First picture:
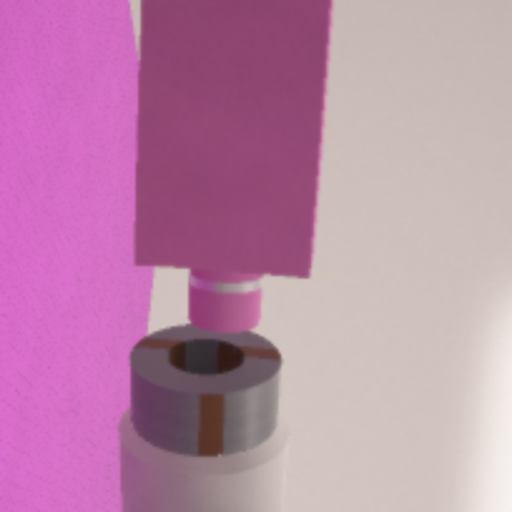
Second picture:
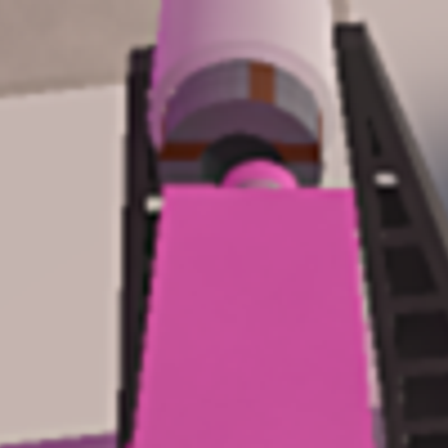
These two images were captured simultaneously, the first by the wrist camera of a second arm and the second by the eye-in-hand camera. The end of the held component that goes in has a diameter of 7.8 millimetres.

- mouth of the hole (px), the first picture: [205, 356]
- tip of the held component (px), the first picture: [223, 321]
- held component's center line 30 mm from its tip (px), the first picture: [238, 39]
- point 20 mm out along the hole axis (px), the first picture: [210, 181]
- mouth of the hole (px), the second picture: [241, 167]
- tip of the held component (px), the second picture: [259, 194]
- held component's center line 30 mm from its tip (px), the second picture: [255, 362]
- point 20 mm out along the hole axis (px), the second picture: [237, 291]
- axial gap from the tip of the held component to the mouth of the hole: 4.5 mm
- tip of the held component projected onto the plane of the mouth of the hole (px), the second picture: [259, 169]
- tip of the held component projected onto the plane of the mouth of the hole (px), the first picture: [222, 358]
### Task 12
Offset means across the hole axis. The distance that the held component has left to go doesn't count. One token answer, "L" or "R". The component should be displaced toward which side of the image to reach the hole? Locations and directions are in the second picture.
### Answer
L
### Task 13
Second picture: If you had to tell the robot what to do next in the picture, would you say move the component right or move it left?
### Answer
I'd say move it left.
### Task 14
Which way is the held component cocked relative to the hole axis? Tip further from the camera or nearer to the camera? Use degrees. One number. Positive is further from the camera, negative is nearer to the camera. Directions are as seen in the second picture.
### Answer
8
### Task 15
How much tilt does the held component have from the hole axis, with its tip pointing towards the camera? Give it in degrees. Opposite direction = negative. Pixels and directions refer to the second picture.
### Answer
-8
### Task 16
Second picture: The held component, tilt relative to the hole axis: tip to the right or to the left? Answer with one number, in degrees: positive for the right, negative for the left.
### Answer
0
